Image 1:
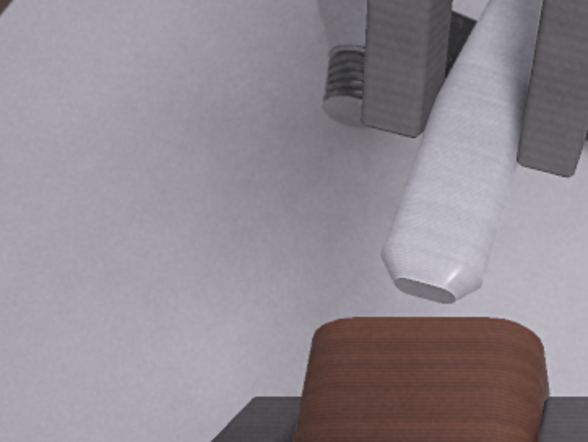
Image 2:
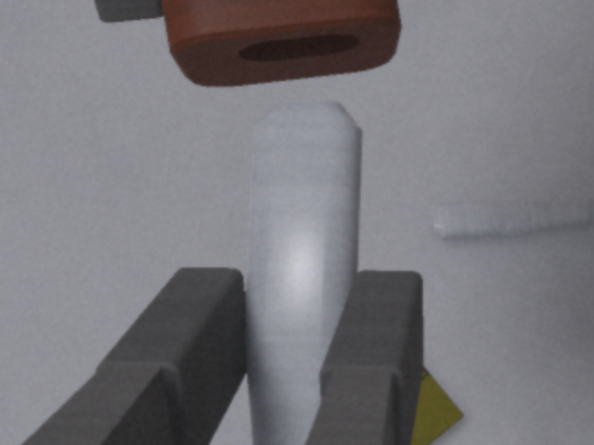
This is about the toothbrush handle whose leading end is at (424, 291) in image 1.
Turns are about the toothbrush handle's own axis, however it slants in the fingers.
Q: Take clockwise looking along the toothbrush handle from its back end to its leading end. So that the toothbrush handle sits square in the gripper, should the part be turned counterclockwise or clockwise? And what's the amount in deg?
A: Clockwise, 3°
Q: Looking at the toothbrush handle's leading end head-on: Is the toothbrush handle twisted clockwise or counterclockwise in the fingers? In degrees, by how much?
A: Clockwise, 3°
